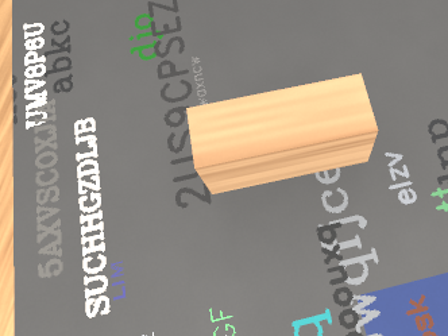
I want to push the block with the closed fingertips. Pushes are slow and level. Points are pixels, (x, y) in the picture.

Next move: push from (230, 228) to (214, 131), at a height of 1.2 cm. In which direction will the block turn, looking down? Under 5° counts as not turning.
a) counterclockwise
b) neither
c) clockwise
c
